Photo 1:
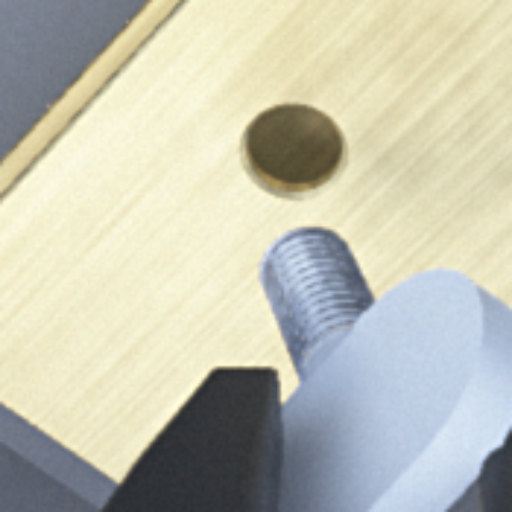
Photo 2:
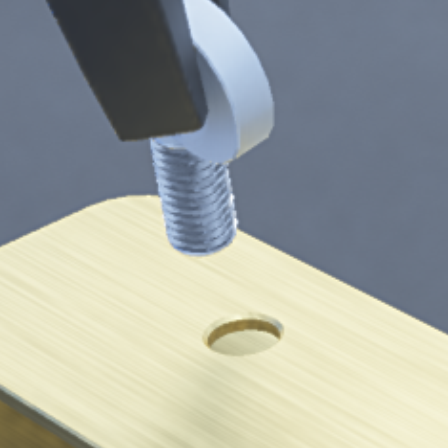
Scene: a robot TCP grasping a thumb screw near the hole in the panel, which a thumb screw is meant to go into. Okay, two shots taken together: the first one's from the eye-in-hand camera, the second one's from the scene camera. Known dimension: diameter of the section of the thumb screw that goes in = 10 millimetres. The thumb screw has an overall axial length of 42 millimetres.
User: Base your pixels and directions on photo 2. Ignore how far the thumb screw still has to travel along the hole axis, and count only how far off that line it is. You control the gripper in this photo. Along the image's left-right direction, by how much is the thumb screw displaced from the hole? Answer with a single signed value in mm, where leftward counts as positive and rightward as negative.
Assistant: +4.1 mm
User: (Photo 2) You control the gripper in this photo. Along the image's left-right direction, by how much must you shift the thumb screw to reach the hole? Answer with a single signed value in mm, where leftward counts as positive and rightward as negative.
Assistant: -4.1 mm
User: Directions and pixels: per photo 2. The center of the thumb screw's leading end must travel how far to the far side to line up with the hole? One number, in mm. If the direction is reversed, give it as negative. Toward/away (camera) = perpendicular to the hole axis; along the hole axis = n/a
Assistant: 1.5
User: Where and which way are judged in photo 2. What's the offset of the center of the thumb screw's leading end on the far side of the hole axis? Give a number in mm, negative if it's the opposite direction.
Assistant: -1.5
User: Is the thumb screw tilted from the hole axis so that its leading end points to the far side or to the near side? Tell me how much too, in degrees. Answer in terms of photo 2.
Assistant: Far side, 15°
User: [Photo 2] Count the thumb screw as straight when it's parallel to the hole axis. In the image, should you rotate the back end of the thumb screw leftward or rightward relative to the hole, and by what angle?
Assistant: Rightward, 2°
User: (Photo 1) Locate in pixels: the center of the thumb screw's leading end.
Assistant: (306, 266)
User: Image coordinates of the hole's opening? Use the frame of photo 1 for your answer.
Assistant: (293, 152)
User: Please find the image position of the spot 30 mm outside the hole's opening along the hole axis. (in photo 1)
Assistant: (273, 298)
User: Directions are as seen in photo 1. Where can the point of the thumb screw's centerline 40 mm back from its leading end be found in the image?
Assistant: (403, 492)
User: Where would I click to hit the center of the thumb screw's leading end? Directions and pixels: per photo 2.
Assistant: (202, 233)
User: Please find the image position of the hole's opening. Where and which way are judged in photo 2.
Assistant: (243, 333)
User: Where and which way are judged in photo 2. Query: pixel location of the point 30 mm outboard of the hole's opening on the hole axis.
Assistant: (222, 146)
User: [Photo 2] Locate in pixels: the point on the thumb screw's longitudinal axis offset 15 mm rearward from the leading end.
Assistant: (188, 153)
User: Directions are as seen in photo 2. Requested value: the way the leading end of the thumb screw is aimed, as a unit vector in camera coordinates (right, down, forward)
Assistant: [0.03, 0.68, 0.73]
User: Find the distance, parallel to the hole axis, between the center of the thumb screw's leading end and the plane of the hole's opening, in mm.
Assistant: 17.6 mm
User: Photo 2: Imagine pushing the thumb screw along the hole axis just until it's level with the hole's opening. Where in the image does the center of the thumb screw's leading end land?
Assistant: (215, 342)
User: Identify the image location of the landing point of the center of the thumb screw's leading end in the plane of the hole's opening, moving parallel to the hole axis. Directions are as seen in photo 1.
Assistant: (315, 183)
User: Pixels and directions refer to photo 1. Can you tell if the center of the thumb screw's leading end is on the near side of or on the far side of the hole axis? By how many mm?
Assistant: Far side, 3.3 mm
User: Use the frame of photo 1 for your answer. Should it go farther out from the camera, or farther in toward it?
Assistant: Farther in toward the camera, 3.3 mm.
